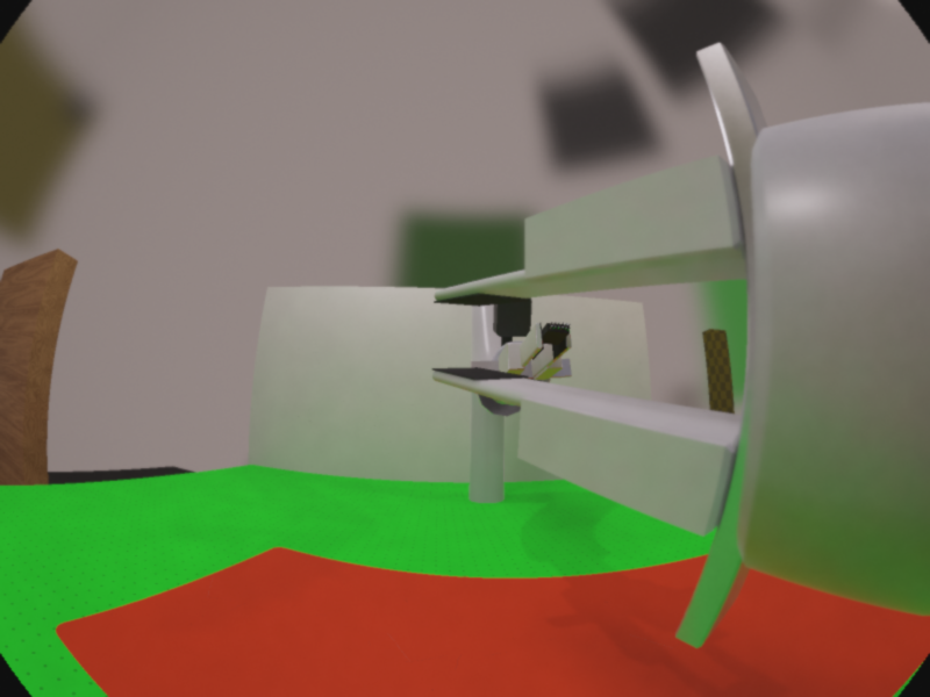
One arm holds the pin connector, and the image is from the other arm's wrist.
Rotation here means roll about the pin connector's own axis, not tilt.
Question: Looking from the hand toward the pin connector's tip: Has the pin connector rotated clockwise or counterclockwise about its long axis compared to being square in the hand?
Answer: counterclockwise
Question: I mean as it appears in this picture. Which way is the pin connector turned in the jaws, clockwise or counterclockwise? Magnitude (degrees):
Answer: clockwise, 7 degrees
